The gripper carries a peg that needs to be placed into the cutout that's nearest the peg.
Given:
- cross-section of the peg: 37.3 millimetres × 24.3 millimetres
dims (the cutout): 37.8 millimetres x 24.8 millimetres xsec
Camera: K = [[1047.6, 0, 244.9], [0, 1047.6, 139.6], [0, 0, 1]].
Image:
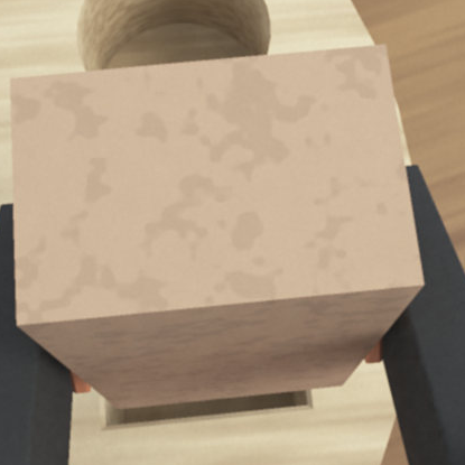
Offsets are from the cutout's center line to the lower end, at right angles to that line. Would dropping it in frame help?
Yes

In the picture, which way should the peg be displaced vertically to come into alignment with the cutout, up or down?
Down

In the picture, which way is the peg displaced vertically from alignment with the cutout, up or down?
Up

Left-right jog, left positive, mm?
4.4 mm
